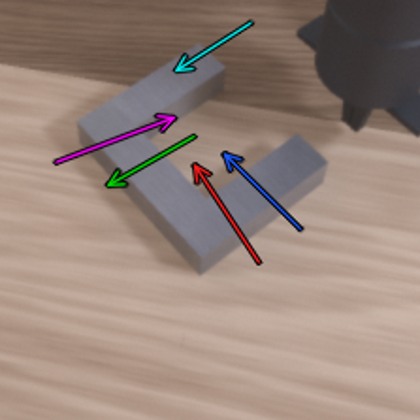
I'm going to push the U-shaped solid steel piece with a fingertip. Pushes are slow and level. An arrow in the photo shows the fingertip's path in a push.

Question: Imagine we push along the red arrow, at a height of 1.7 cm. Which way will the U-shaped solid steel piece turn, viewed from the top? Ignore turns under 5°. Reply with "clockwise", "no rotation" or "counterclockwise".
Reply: no rotation
